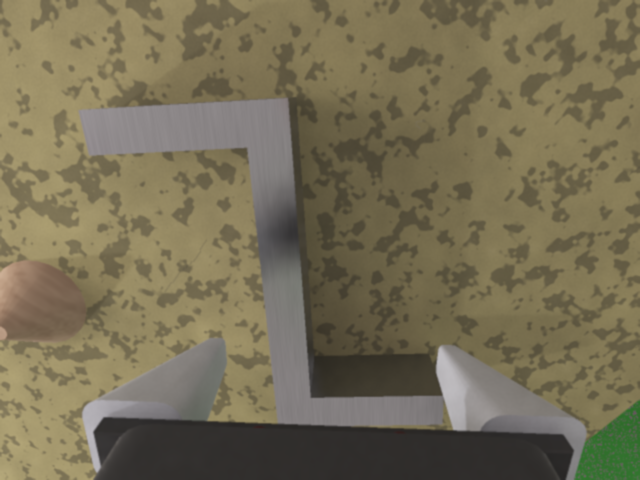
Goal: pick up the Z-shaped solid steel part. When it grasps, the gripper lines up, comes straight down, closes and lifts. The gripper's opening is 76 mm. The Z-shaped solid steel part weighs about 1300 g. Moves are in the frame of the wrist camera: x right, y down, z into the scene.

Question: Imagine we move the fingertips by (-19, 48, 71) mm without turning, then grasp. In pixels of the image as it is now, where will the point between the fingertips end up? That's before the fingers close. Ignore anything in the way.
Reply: (292, 408)

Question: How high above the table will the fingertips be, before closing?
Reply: 20 mm

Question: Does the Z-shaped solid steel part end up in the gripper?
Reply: No.
